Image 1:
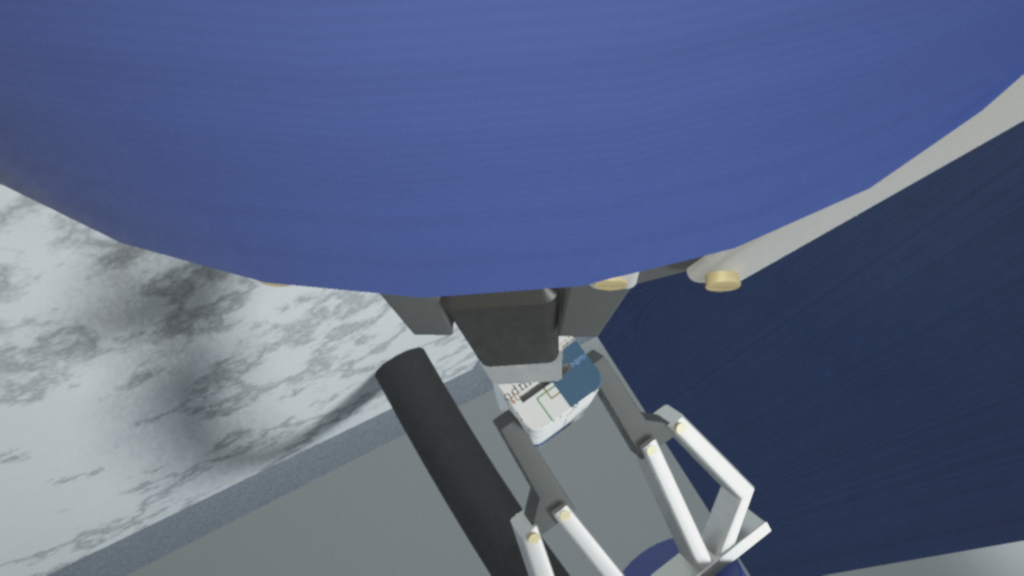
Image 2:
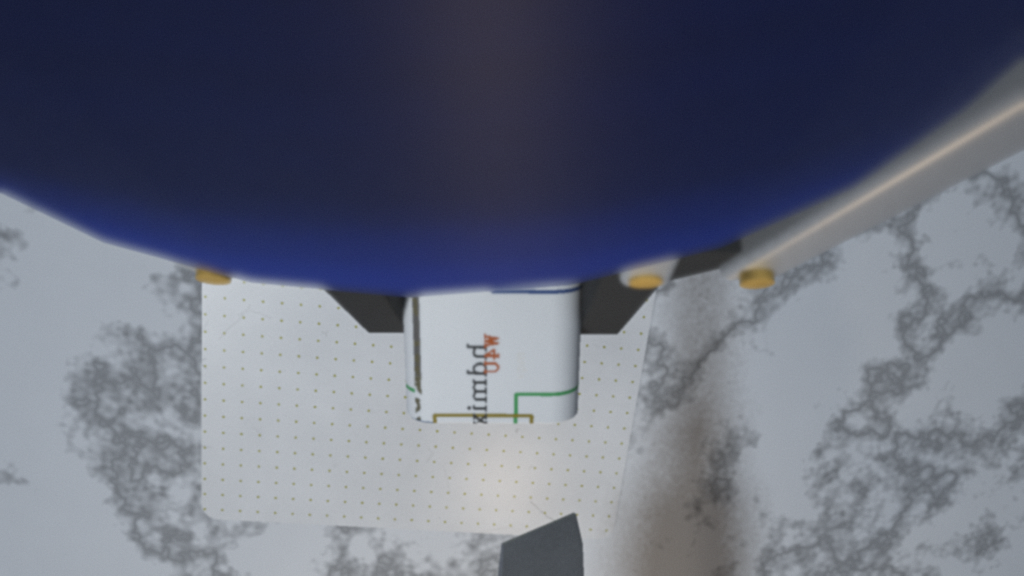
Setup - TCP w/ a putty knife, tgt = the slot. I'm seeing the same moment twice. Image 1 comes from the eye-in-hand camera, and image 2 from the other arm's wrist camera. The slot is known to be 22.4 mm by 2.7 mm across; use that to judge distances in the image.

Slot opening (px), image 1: (546, 382)
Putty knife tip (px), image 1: (528, 381)
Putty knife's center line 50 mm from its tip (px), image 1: (520, 354)
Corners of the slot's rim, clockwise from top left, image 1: (518, 397), (568, 361), (573, 367), (523, 403)
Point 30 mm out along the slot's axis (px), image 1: (548, 366)
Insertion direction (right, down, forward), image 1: [0.01, 0.29, 0.96]
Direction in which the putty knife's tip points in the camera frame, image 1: [0.06, 0.26, 0.96]
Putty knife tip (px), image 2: (539, 528)
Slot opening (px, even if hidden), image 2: (501, 395)
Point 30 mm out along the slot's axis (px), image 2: (500, 523)
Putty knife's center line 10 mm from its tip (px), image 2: (541, 567)
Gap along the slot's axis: 30.9 mm
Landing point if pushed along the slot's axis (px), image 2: (542, 395)
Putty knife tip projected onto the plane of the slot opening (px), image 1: (527, 396)
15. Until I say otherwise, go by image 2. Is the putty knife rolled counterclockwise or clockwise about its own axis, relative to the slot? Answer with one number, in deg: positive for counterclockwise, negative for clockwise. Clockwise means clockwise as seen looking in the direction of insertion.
-32
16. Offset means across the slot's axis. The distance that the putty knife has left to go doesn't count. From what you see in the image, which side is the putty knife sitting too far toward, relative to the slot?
The right
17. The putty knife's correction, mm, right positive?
-8.4 mm
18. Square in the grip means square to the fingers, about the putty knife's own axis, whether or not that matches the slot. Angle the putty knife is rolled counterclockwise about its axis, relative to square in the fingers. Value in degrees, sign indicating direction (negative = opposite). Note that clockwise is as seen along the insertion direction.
4
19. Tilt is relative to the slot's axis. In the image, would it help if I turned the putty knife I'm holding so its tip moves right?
Yes
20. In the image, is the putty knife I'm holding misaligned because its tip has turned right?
No
